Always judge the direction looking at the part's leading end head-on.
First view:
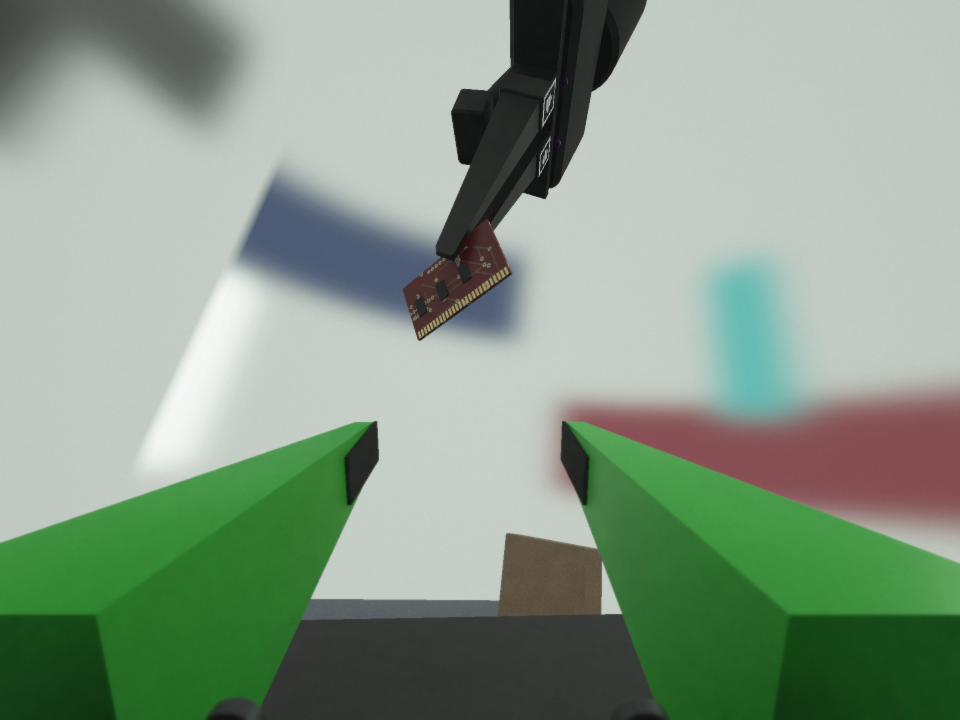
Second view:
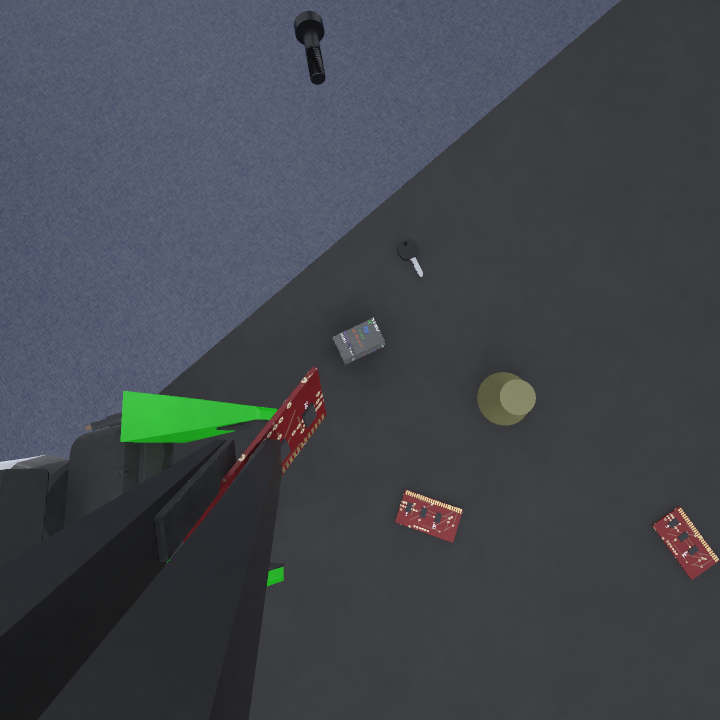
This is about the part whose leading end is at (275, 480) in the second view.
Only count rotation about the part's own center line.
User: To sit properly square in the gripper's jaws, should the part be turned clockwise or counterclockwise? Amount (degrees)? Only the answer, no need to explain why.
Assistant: clockwise, 31°
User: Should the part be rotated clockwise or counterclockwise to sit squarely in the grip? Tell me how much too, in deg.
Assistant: clockwise, 31°
